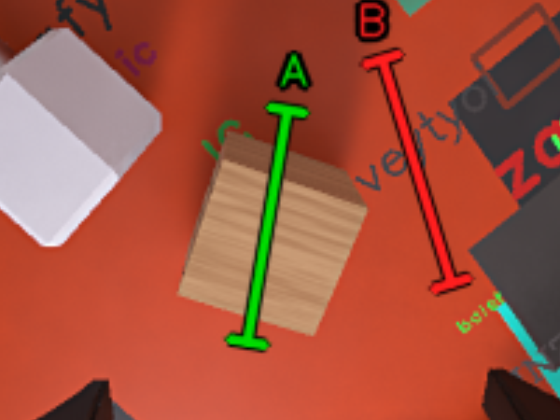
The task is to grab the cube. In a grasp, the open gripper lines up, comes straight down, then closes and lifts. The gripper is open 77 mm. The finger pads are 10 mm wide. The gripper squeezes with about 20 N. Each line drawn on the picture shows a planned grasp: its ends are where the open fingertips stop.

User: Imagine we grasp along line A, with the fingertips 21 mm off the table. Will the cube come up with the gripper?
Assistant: Yes.
